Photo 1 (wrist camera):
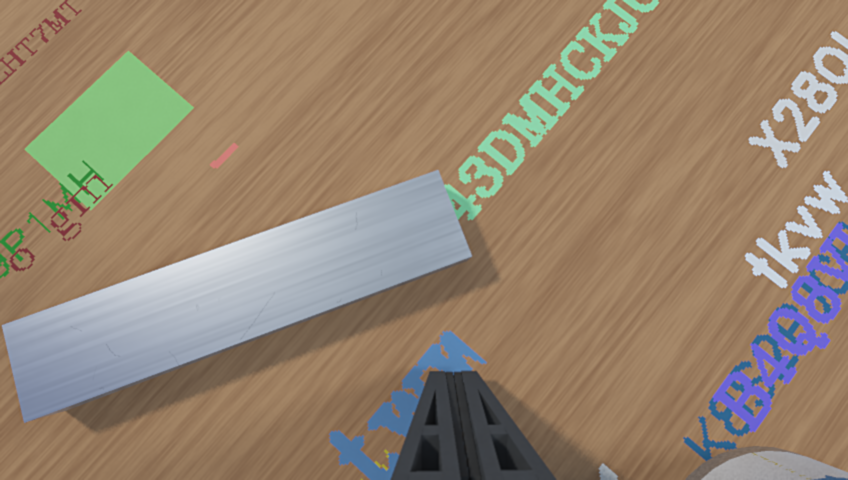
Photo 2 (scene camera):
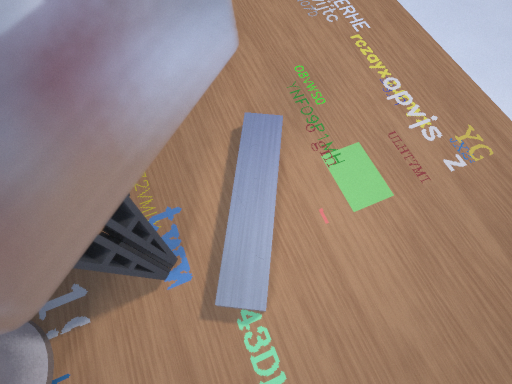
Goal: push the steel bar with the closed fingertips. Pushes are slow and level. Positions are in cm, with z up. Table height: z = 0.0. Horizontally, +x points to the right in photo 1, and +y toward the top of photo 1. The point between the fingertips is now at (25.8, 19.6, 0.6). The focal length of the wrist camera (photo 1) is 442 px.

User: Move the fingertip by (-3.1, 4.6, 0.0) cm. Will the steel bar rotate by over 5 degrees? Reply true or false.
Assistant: true
